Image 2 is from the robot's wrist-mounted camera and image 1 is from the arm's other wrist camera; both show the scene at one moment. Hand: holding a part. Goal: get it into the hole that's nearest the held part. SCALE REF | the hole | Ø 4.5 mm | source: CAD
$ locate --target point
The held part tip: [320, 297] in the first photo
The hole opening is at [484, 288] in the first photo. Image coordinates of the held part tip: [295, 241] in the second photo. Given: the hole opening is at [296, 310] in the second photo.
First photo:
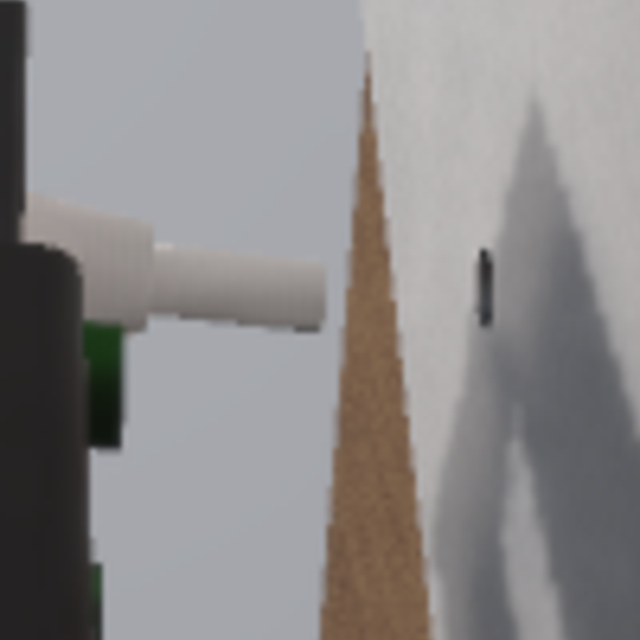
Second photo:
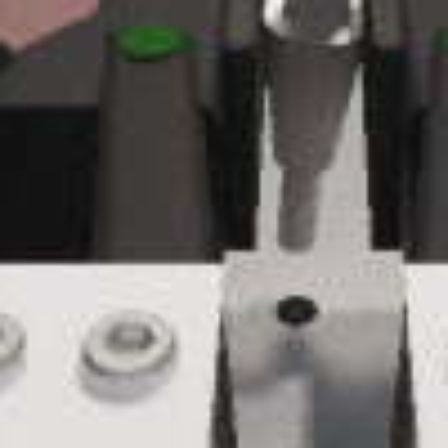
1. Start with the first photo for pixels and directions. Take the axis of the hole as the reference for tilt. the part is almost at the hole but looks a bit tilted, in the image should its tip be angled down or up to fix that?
its tip should be angled up.
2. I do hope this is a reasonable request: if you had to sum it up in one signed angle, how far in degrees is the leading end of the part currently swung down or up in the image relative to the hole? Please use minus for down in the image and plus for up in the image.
-3°
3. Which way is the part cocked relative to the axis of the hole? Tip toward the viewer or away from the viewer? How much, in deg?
away, 4°
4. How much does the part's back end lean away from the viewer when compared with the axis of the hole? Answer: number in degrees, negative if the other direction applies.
-4
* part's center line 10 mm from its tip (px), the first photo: [139, 277]
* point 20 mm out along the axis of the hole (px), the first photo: [120, 268]
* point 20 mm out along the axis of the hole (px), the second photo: [295, 136]
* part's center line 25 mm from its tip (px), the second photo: [316, 15]
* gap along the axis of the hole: 9.1 mm
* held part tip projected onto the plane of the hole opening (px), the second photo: [295, 319]
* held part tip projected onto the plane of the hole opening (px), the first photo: [488, 306]
